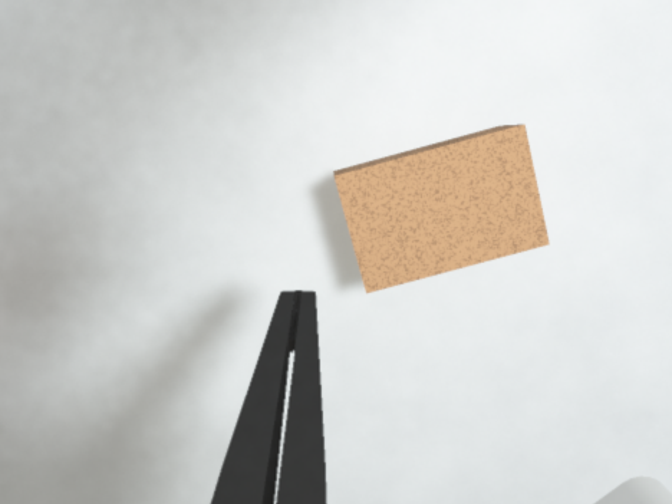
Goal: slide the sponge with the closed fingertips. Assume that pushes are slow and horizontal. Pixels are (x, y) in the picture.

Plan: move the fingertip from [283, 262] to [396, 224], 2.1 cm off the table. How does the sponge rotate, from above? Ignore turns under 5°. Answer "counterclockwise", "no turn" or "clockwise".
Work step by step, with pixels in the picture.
In the picture, it goes mostly right.
The center of mass is at [436, 205]. Projected to the push's height, it's at [440, 209].
The push's line passes through the center of mass.
Pushing right, through the center of mass, slides it with almost no turn.
Answer: no turn
